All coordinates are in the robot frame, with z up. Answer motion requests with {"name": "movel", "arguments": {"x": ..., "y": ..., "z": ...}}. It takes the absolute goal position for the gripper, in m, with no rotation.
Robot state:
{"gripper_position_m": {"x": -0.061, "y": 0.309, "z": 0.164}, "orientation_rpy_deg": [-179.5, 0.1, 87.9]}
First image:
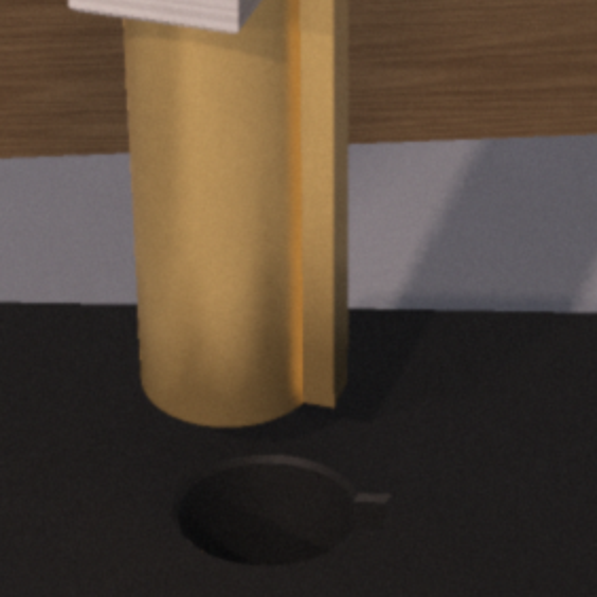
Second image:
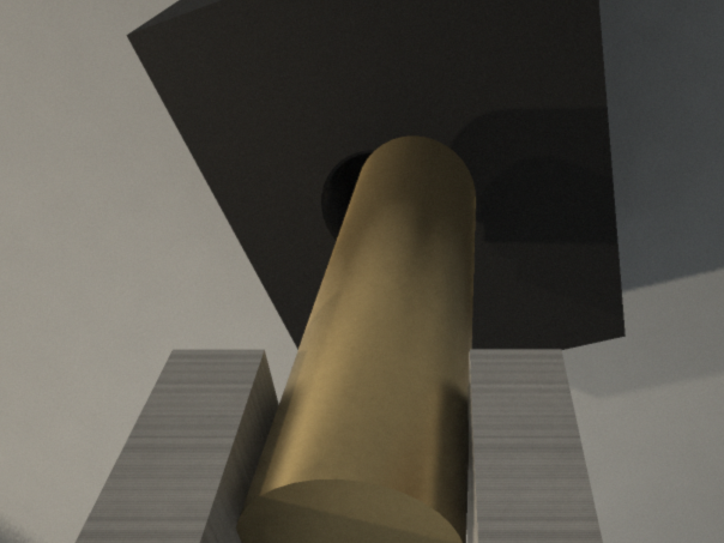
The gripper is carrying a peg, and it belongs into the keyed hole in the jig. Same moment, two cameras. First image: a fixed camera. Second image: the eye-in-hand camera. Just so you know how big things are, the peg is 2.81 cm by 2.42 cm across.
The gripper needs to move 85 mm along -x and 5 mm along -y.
{"name": "movel", "arguments": {"x": -0.146, "y": 0.304, "z": 0.164}}

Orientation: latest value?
[-179.5, 0.1, 87.9]
